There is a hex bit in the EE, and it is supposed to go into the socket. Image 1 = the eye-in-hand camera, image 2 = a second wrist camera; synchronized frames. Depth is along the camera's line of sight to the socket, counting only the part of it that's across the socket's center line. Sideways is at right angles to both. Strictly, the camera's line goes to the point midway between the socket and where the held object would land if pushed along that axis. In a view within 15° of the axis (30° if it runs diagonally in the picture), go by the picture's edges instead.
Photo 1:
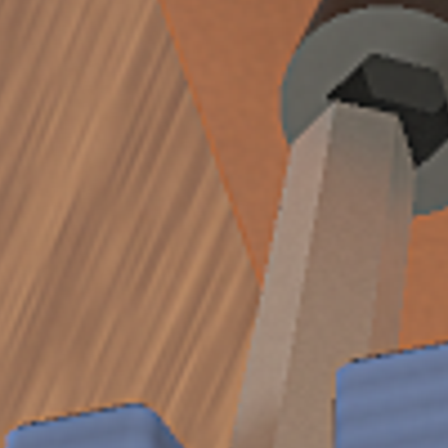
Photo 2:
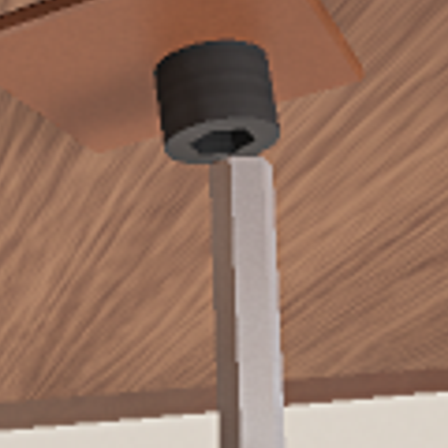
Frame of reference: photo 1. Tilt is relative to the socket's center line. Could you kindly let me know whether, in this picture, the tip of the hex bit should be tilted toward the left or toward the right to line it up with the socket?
The tip should be tilted toward the right.

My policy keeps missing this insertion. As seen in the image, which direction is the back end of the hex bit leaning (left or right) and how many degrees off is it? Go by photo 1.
Right, 5 degrees

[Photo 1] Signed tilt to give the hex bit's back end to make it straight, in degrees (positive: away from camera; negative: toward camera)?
+4°

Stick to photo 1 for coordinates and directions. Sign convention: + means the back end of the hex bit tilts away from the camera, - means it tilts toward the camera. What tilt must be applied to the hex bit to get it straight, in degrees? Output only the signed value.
+4

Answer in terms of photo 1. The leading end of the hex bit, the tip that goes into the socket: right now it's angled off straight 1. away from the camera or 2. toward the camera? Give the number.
1

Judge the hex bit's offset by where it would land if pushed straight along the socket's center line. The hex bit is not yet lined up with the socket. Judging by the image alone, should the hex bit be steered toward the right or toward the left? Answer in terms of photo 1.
Toward the right

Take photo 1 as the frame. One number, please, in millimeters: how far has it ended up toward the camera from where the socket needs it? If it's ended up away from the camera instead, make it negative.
-1.8 mm

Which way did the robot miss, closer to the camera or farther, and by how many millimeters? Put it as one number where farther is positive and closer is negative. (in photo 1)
+1.8 mm

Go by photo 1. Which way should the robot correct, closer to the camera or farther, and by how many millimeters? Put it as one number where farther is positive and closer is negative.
-1.8 mm
